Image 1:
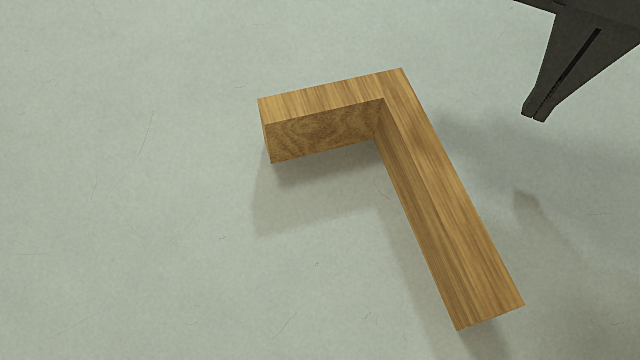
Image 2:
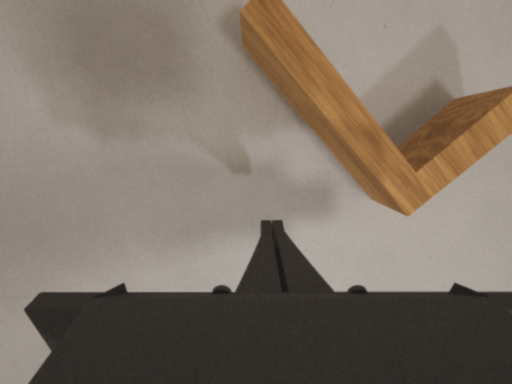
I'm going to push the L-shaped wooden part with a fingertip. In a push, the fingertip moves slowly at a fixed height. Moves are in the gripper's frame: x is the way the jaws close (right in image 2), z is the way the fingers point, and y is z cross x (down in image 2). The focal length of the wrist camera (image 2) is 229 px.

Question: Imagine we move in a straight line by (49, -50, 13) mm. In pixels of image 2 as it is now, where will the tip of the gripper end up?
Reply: (385, 116)

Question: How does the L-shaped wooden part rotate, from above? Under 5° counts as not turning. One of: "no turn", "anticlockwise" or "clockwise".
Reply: no turn
